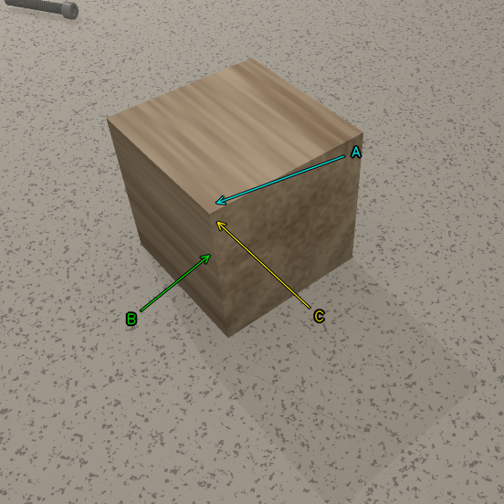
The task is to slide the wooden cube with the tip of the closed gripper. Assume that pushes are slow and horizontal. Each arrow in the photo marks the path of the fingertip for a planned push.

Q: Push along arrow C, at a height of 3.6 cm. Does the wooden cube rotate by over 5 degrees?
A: Yes
